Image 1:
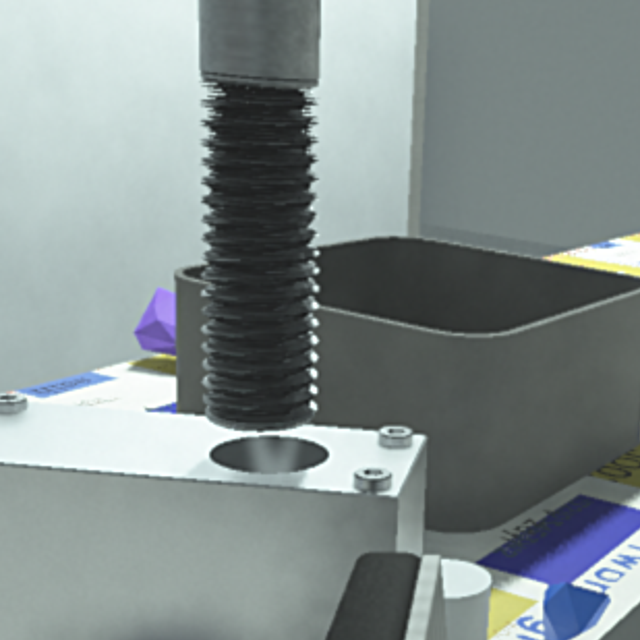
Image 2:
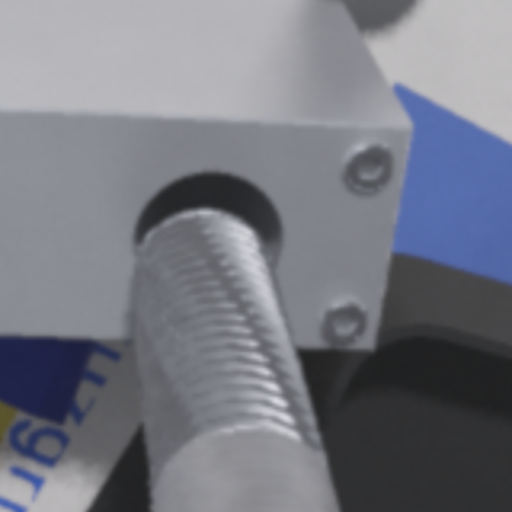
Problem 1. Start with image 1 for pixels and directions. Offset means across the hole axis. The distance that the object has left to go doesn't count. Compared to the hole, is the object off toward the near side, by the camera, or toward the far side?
Toward the near side, 1.0 mm.
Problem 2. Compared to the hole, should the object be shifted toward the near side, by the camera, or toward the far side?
Toward the far side, 1.0 mm.
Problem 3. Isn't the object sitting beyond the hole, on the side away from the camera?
No
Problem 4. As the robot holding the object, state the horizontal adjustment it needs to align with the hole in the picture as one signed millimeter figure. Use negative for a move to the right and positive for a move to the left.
-1.7 mm
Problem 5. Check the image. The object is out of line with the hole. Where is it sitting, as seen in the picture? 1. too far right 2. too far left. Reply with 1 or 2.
2
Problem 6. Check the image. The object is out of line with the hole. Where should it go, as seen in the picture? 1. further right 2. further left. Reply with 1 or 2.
1
